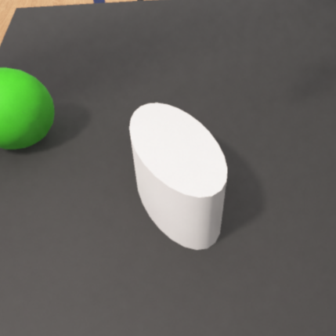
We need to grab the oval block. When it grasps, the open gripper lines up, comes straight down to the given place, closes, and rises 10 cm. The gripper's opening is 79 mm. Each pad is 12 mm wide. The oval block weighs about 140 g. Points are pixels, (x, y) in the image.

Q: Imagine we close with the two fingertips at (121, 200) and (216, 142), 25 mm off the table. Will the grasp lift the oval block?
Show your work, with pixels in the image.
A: Way in: clear.
The fingers overlap it by 19 mm from their tips.
Width at the pads: 51 mm
Once gripped, the pads press on it about 10° from head-on.
Weight: about 140 g
Center of mass: (175, 169), 1 mm horizontally from the middle of where it's gripped
The pads can hold that.
Answer: Yes.
